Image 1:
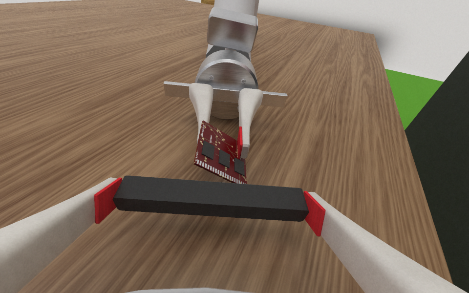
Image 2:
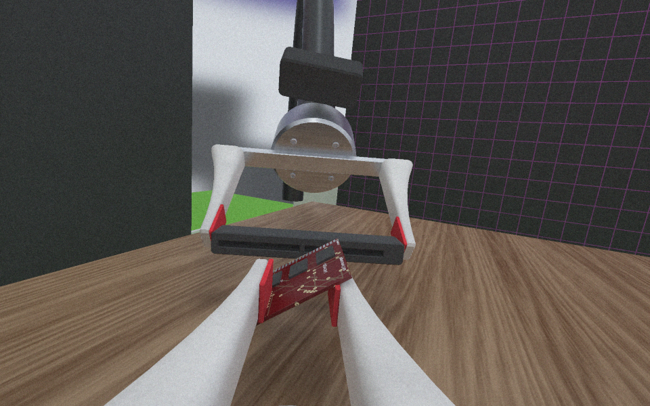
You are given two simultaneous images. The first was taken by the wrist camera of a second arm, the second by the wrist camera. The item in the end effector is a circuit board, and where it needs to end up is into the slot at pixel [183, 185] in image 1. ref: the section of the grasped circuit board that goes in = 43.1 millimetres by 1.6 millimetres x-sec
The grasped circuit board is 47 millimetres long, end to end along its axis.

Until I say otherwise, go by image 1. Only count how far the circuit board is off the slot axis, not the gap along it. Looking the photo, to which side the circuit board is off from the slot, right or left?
Right
